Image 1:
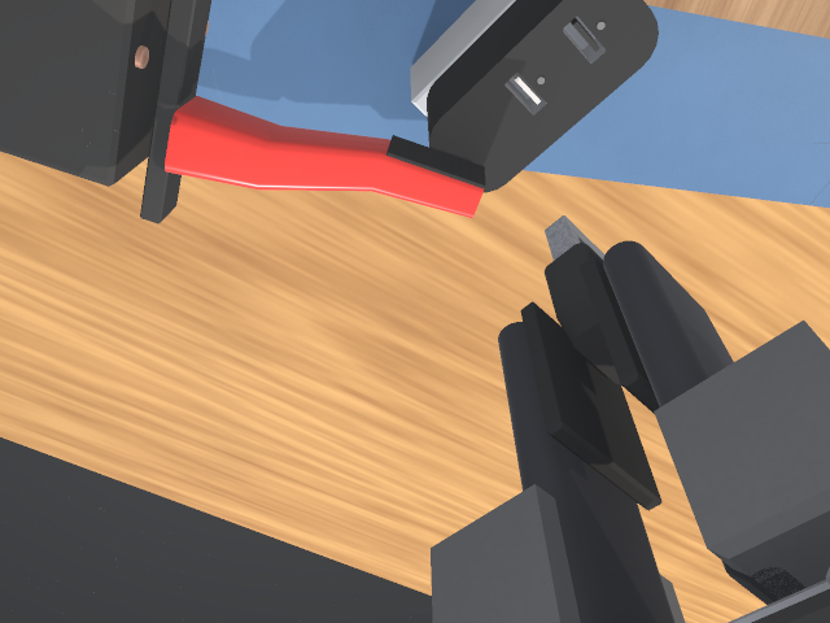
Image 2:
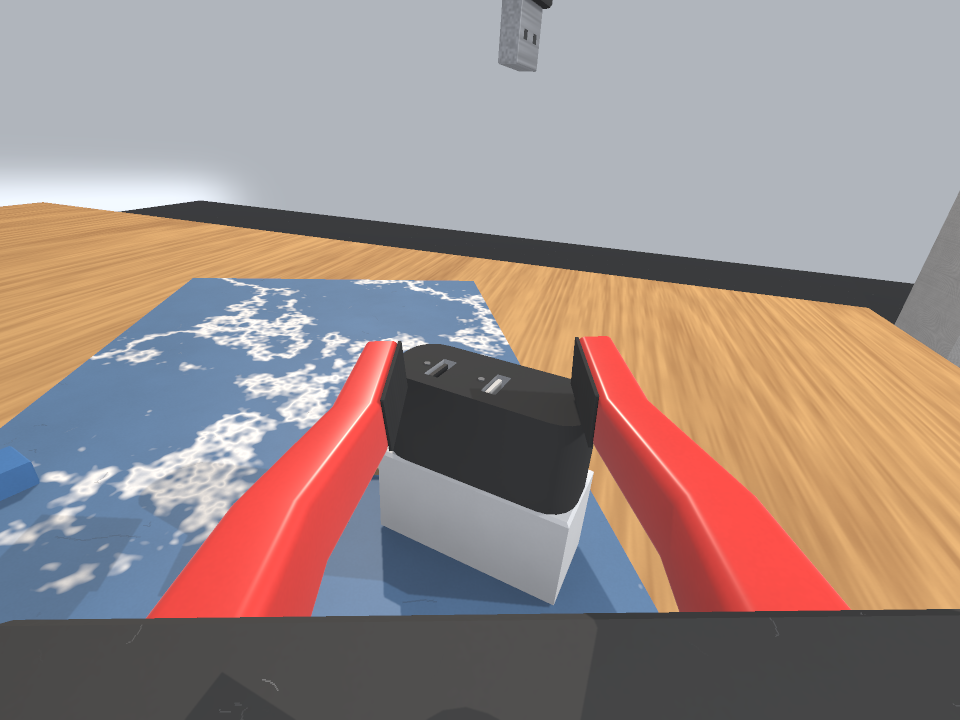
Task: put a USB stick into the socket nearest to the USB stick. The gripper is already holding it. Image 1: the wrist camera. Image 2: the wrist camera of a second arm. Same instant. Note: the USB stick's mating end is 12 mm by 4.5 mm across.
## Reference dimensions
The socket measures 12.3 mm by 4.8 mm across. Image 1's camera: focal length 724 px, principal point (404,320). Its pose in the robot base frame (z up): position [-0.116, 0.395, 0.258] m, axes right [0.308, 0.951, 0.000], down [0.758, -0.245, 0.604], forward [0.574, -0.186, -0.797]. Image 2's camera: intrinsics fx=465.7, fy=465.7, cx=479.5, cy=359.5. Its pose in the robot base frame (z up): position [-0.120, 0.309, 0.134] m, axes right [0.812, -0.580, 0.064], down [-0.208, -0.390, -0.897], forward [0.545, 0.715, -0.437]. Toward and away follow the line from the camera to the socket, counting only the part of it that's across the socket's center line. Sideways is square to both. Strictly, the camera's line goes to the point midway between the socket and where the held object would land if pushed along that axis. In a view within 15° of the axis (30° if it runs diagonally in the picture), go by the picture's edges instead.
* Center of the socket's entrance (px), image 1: (525,94)
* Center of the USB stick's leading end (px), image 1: (574,242)
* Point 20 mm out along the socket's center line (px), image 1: (536,122)
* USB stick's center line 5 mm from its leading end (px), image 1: (580,257)
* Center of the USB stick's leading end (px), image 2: (517,68)
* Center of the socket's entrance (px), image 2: (496,384)
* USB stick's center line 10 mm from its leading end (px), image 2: (522,12)
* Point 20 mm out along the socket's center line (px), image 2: (502,322)
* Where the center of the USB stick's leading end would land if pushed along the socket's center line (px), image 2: (490,389)
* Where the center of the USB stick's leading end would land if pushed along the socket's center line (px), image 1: (517,84)
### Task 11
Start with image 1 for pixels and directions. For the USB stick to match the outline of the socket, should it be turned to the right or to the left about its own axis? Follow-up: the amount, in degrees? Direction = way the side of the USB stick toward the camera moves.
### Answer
0°
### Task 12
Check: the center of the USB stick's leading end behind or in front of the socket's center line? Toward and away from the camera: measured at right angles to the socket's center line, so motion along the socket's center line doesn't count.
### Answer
In front
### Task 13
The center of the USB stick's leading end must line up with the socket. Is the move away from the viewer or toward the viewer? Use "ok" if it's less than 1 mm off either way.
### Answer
Away
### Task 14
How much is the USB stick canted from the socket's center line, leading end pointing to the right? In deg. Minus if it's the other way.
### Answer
0
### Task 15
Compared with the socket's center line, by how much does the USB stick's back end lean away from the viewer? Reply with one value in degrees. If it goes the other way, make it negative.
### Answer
0
